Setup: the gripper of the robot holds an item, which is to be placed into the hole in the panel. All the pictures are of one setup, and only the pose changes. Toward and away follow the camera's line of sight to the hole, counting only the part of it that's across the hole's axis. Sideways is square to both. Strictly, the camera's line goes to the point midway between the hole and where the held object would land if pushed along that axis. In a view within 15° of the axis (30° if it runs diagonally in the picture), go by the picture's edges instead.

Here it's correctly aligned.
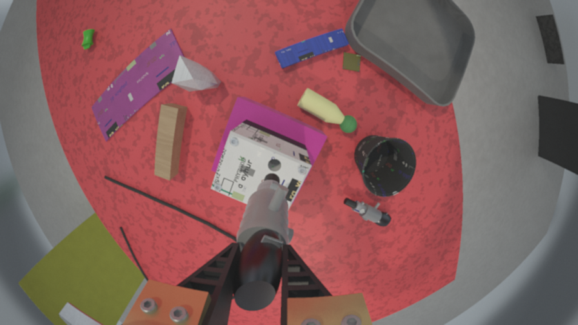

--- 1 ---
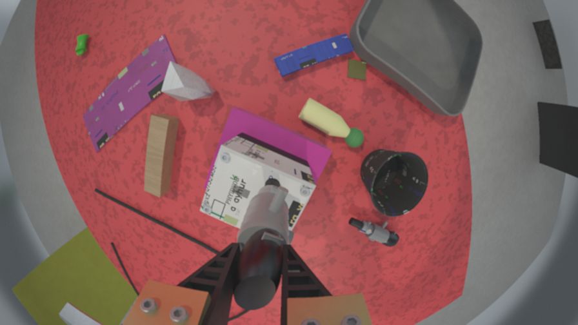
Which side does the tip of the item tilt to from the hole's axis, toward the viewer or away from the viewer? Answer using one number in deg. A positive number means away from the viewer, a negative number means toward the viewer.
0

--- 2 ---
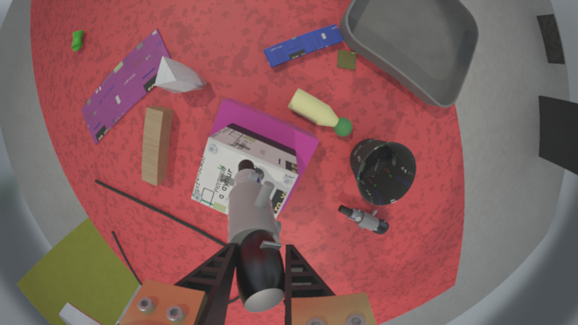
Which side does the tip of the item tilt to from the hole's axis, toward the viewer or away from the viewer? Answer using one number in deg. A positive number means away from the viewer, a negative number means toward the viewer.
-3
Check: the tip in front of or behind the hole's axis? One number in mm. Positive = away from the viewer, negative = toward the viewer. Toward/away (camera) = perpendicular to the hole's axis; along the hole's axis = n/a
-7.8

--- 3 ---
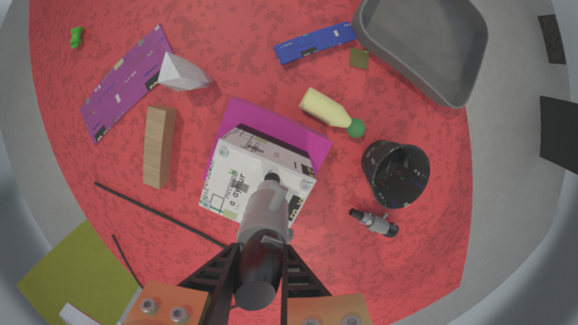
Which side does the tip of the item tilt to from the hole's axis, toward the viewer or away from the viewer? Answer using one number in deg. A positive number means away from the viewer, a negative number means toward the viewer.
0
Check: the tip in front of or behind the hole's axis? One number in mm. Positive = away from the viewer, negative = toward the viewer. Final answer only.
0.0

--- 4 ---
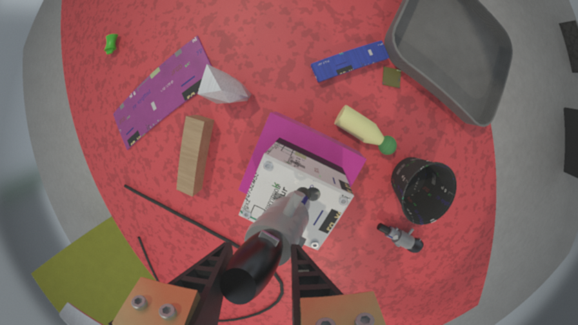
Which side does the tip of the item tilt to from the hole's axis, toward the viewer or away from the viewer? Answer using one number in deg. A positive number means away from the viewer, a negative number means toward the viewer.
4
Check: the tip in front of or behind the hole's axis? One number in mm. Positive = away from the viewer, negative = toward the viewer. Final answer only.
-2.8

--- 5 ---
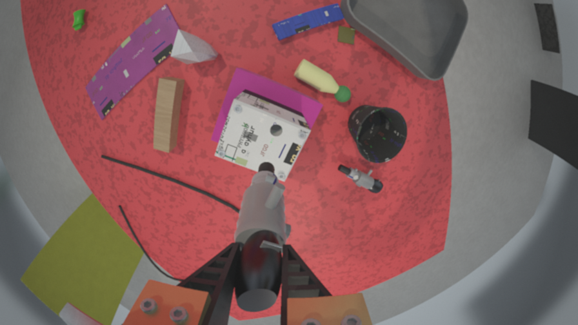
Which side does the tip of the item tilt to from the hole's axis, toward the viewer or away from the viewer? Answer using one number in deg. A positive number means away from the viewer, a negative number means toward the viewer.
1
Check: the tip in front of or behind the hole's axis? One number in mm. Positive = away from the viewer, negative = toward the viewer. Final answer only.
9.7
